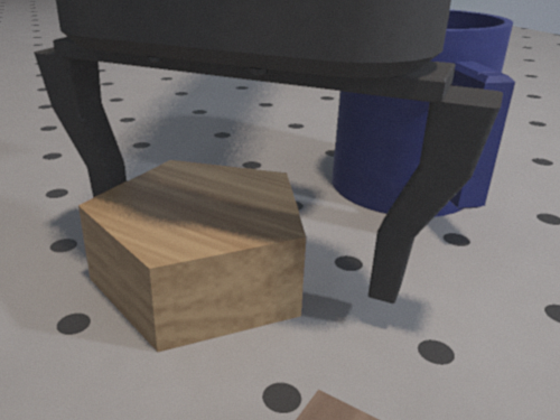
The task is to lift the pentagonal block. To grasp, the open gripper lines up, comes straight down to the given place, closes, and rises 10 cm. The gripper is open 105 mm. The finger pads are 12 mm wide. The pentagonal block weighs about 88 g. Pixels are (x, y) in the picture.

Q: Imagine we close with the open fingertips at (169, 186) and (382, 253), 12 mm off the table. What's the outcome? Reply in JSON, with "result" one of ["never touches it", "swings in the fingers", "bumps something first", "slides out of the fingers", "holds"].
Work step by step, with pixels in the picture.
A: Way in: clear.
The fingers overlap it by 20 mm from their tips.
They meet a corner or a slope.
That's too steep for friction to hold.
Answer: {"result": "slides out of the fingers"}
